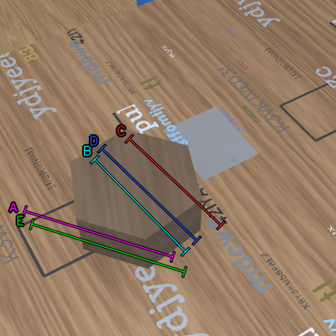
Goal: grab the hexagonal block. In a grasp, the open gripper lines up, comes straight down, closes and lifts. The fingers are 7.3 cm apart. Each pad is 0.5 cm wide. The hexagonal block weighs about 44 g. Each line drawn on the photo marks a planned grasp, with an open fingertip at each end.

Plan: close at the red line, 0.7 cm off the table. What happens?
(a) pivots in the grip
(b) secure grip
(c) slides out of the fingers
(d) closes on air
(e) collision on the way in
c
